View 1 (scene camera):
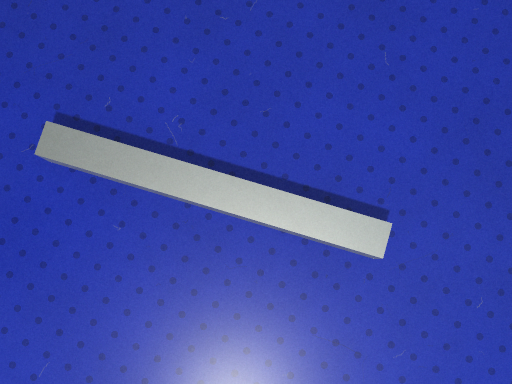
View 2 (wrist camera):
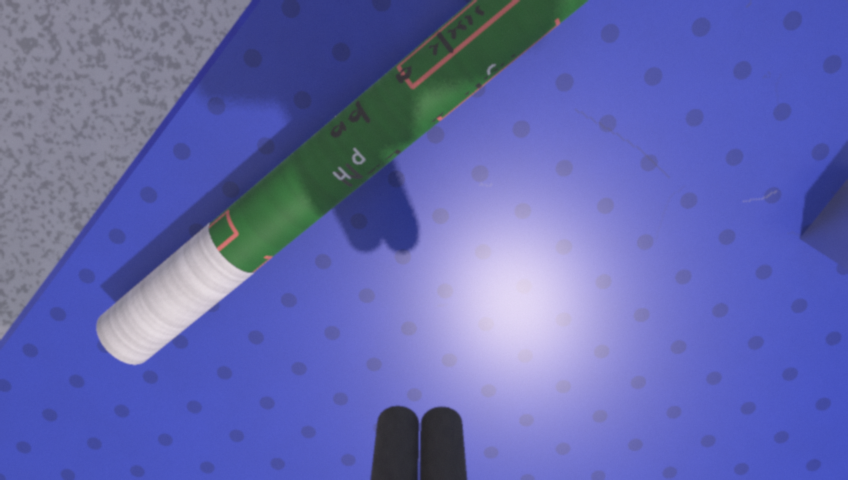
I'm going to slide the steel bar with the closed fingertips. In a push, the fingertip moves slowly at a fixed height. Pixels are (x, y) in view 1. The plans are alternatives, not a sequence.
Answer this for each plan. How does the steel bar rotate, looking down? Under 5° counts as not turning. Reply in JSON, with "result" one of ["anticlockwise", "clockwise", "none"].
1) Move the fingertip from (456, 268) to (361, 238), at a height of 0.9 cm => {"result": "none"}
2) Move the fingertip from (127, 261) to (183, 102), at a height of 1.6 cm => {"result": "clockwise"}
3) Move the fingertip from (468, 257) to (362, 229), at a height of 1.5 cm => {"result": "none"}
